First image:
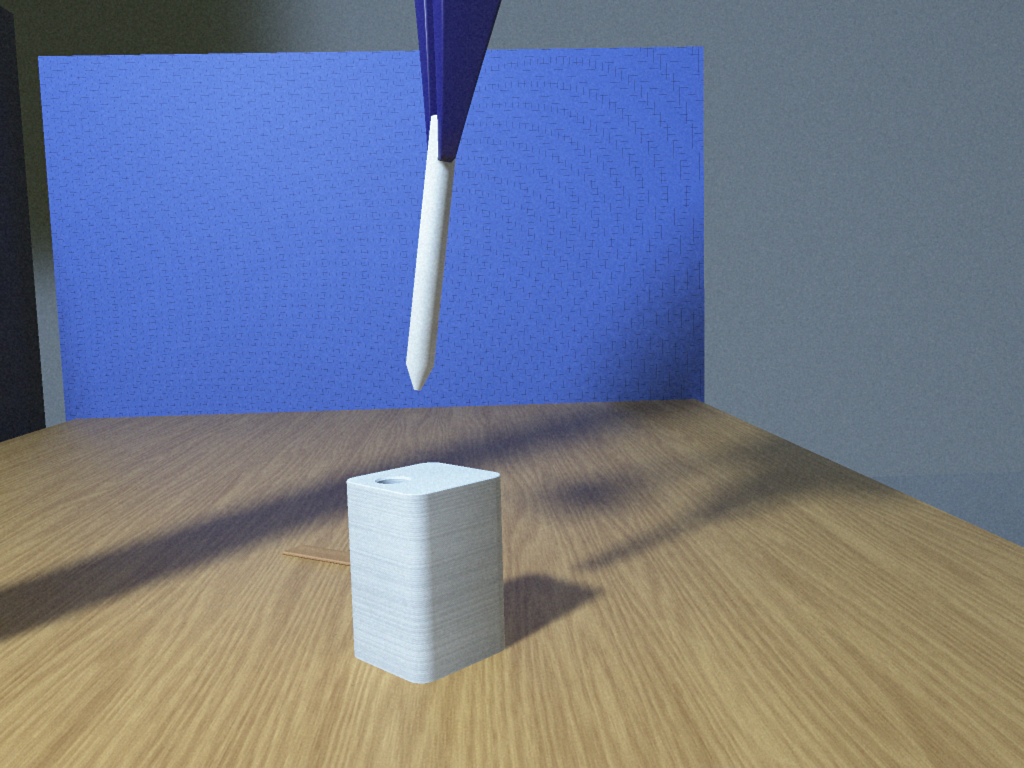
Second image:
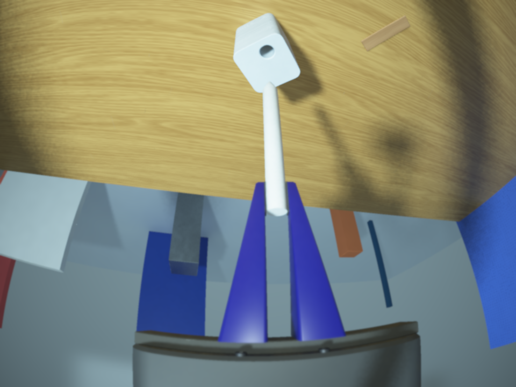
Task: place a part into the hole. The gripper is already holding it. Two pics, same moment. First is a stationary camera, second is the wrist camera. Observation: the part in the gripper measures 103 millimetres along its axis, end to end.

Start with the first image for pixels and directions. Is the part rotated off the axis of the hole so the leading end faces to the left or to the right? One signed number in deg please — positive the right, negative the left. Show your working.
Leading end at (417, 389)
50 mm back along its center line: (430, 260)
If it were straight, that would be at (412, 259)
The difference has a component of 18.1 px to the right
At about 2.63 px/mm, that's 18.1 / 2.63 = 6.9 mm
Its back end leans asin(6.9 / 50) = 8° that way, so its leading end points to the left
Final answer: -8
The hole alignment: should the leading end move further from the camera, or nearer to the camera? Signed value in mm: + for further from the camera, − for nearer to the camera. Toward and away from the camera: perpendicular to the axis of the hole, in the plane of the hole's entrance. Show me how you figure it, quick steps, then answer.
The first image: leading end at (417, 389), hole at (393, 480)
The second image: leading end at (269, 82), hole at (267, 52)
Let g be the gap along the axis, d the offset away from the first image's camera, and s the offset to the right in the first image
s ≈ 10.7 mm
In the first image it looks 34.1 mm out along the axis: 0.98 g + 0.2 d = 34.1
In the second image it looks -2.3 mm across the axis (right is positive): 0.94 d - 0.35 s = -2.3
Solving: g = 34.5 mm, d = 1.5 mm
Final answer: -1.5
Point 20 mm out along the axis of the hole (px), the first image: (391, 428)
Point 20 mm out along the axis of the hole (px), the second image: (269, 61)
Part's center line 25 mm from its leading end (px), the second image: (271, 104)
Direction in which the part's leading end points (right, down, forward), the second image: [-0.01, -0.89, 0.46]
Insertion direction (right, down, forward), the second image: [-0.04, -0.82, 0.57]
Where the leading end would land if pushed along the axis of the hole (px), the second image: (266, 63)
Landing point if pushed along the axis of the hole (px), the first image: (420, 477)
